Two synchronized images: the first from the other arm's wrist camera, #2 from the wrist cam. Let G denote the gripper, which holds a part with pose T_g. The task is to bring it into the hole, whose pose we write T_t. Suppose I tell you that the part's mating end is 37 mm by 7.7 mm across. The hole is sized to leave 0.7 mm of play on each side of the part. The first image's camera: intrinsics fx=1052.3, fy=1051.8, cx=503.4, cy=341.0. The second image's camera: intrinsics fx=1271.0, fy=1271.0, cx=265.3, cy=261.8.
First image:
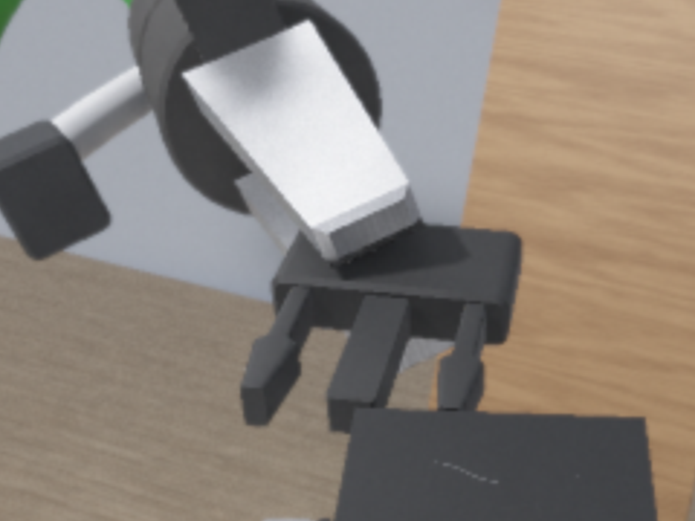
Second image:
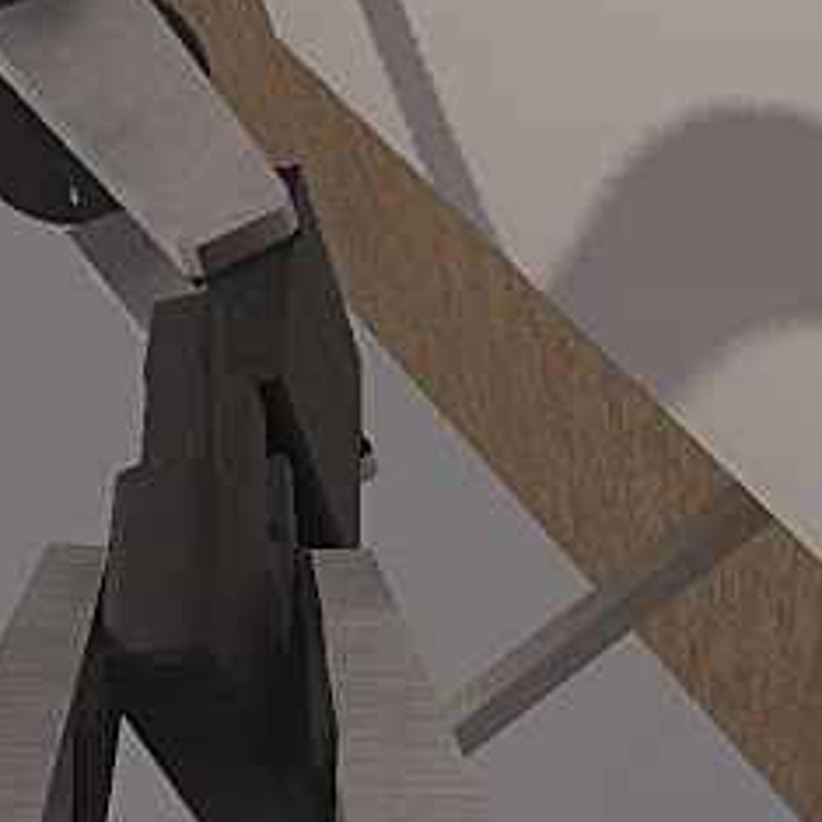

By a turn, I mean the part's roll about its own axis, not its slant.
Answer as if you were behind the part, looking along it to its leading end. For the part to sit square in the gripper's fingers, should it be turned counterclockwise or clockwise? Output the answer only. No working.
clockwise
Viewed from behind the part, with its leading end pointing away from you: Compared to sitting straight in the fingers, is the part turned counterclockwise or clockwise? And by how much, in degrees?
19° counterclockwise
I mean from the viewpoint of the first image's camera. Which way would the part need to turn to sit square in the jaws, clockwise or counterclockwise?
counterclockwise
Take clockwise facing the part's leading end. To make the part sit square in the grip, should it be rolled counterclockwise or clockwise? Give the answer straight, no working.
counterclockwise
